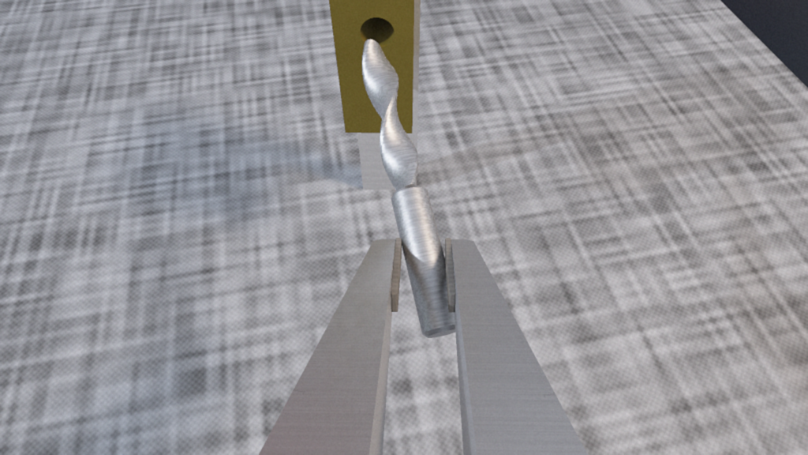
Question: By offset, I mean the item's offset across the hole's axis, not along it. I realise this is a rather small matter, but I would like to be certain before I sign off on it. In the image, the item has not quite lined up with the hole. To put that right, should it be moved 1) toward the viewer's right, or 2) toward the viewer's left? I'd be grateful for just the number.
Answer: 1
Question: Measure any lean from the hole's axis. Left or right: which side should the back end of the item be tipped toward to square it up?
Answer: Left
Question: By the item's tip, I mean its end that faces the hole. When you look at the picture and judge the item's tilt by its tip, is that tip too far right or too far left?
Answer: The tip is too far left.
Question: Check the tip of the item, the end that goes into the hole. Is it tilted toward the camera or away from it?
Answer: Toward the camera
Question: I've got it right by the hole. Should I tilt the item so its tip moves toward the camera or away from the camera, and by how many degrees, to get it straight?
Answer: Tip away from the camera, 15°
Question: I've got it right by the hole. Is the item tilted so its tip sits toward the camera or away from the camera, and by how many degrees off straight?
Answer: Tip toward the camera, 15°
